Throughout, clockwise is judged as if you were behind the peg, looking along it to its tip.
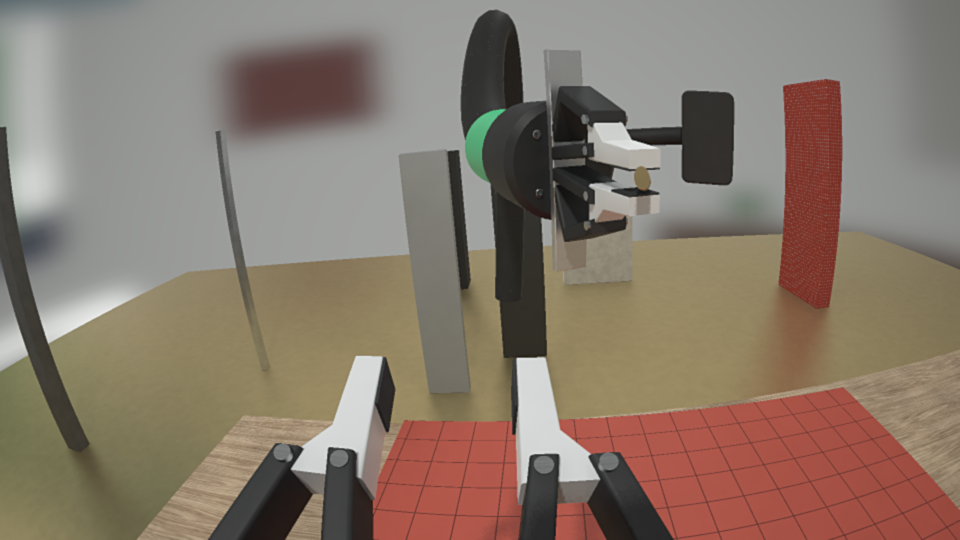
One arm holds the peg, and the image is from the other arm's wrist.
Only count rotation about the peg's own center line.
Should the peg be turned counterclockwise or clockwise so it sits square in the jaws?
Counterclockwise
